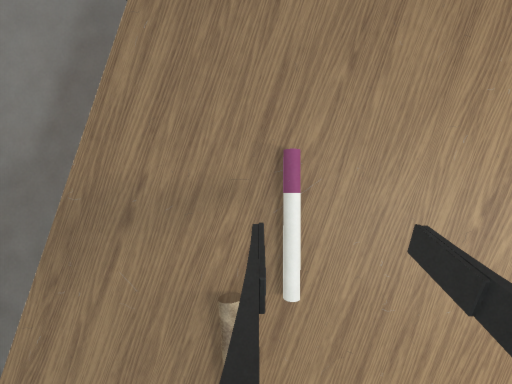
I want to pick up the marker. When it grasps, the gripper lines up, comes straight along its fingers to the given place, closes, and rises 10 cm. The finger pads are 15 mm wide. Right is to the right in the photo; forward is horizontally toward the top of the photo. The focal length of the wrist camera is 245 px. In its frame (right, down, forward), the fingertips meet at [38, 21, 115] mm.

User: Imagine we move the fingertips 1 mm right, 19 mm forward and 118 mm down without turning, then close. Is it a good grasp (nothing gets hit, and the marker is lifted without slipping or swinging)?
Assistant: Yes
